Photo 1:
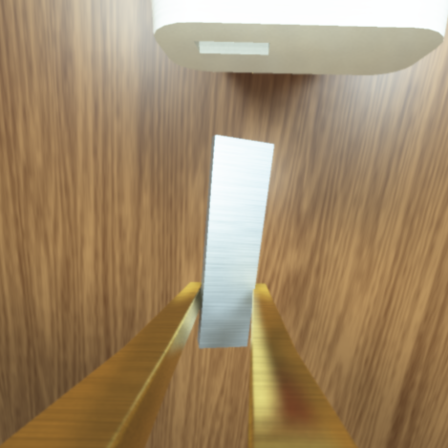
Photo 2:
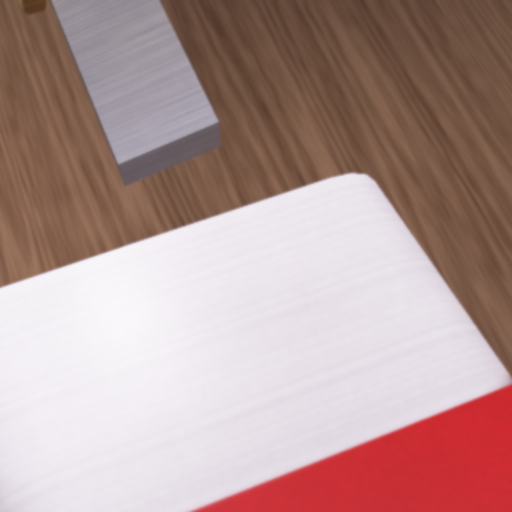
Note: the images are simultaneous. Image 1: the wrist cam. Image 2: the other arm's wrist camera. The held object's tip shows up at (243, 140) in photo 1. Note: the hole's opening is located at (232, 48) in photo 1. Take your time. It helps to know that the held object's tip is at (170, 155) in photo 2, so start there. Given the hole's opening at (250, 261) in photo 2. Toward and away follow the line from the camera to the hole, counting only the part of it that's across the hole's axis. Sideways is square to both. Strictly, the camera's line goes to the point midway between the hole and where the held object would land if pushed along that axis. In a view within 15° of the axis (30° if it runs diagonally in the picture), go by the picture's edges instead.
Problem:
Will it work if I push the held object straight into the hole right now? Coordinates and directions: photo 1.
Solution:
Not yet. Tilt the held object's back end 6° right, pivoting on its tip. Twist it 16° counterclockwise, as seen from its back end. Move the held object 3.1 mm left. Then slide it straight in.

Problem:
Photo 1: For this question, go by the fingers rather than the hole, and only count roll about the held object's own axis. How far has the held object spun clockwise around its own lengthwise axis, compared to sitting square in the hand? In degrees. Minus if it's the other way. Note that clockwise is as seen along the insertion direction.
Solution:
+16

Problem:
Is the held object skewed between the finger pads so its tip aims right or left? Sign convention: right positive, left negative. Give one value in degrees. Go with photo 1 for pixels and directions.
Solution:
+6

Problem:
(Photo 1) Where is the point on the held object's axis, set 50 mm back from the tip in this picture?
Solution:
(227, 290)

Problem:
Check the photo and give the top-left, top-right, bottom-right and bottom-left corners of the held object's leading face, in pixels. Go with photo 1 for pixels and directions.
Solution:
(212, 136), (215, 135), (274, 144), (267, 144)

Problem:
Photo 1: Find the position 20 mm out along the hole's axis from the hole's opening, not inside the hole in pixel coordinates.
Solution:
(232, 125)

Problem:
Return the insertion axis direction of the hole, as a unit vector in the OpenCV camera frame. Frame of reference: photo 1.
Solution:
[0.02, -0.95, -0.31]

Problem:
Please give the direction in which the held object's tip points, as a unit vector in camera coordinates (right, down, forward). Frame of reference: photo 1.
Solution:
[0.12, -0.94, -0.32]

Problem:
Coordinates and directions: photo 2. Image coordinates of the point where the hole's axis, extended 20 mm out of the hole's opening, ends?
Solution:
(196, 170)

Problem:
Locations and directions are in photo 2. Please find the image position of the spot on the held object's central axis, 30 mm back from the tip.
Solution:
(117, 36)

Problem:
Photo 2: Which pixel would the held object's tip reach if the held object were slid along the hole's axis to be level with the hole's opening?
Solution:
(233, 265)

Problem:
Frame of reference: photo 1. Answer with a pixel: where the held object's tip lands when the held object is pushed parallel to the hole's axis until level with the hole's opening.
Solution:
(243, 47)

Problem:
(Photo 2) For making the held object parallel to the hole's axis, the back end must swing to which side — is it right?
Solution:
No

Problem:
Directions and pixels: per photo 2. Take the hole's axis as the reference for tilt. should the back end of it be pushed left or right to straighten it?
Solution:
left
